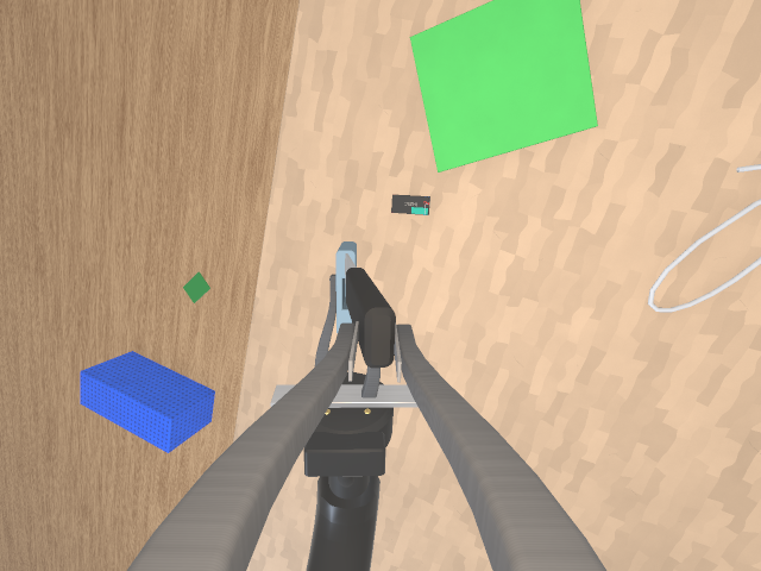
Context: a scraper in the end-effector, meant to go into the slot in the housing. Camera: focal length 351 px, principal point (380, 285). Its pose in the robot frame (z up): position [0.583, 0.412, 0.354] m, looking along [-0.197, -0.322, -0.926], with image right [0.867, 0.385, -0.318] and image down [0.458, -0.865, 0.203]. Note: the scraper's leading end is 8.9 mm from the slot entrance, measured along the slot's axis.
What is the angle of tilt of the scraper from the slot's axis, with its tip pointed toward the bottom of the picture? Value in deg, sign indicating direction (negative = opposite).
-0.3

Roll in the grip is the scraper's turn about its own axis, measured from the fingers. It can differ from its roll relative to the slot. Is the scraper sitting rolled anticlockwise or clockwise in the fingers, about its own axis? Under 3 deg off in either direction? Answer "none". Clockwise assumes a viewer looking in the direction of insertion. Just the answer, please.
none

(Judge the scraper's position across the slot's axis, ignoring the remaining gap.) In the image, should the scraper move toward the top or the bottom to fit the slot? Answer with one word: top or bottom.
bottom

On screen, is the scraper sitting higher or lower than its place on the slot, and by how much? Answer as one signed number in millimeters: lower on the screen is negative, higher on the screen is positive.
+21.5 mm

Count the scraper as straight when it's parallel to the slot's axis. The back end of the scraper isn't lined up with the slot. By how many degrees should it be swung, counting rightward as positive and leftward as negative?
-8.0°

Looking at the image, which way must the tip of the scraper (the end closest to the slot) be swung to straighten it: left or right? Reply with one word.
right

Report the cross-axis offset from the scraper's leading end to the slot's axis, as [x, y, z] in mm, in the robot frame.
[7.8, -20.1, -0.1]

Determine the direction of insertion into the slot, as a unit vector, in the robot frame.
[-0.34, -0.12, -0.93]

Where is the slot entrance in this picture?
(345, 294)

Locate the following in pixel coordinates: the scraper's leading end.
(345, 266)

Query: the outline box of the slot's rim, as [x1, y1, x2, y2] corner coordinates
[342, 278, 348, 309]

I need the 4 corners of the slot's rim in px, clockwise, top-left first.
(342, 278), (348, 278), (348, 309), (342, 309)

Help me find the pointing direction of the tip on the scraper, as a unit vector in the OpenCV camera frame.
[-0.18, -0.24, 0.95]

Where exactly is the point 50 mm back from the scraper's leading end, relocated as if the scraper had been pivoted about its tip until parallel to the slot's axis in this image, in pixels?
(340, 283)

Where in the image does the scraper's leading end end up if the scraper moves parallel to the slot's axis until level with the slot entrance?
(346, 263)

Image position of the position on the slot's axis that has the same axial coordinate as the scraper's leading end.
(344, 297)
